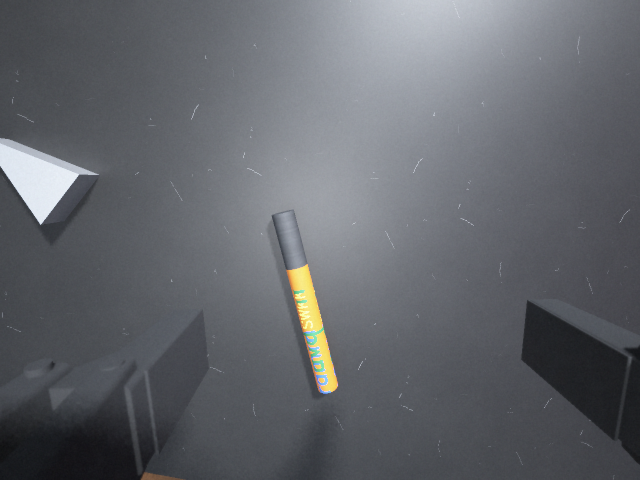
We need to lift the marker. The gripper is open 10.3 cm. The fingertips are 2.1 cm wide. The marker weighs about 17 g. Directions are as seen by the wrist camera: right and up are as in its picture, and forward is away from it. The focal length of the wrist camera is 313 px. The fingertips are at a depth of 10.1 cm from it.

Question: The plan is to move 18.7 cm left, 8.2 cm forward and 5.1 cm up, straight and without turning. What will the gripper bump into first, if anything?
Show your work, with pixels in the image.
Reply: Path of the gripper's tip: (365, 334) to (24, 205)
Height above the table: 13.4 cm to 4.3 cm
Nothing is in the way.
Answer: Nothing
